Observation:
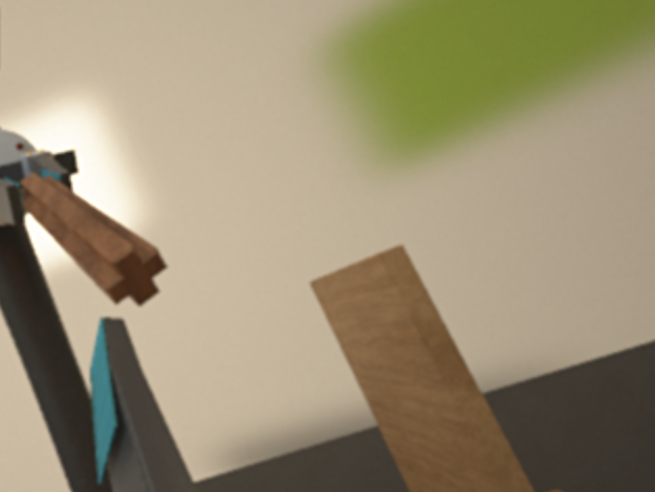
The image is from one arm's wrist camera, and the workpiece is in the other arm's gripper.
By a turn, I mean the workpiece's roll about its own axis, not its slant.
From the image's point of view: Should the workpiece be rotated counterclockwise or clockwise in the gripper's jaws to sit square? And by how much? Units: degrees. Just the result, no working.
24° clockwise

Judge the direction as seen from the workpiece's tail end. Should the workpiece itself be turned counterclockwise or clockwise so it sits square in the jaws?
counterclockwise
